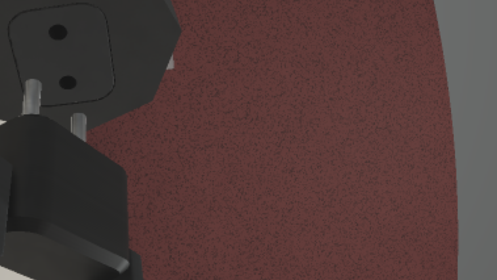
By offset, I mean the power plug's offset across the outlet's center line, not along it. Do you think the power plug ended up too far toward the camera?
No
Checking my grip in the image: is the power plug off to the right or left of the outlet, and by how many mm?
Left, 2 mm
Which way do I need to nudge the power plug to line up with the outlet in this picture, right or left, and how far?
Right, 2 mm
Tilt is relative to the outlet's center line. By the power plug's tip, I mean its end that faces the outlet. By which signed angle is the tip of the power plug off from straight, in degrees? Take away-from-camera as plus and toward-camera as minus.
-11°
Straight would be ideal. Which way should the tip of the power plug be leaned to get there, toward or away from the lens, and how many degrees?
Away from the lens, 11°
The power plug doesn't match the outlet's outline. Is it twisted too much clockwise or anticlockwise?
anticlockwise
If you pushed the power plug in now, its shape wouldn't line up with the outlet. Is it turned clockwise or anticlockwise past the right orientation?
It's turned anticlockwise past it.
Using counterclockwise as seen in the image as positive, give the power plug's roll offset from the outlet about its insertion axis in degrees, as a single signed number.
32
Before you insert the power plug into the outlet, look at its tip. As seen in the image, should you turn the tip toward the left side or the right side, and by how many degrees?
The left side, 2 degrees
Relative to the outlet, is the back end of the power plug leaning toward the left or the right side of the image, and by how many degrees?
Toward the left side, 2 degrees
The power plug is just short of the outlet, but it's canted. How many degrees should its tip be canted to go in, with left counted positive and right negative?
+2°
